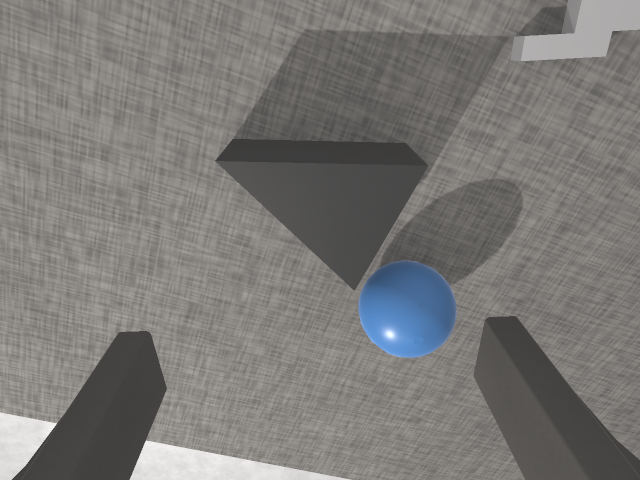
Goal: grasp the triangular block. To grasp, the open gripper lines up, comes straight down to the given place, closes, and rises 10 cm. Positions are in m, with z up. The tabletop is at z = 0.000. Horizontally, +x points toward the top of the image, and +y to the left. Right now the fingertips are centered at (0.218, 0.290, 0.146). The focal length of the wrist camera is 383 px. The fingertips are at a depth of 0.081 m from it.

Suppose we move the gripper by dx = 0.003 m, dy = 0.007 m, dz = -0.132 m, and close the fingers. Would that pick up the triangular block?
No.
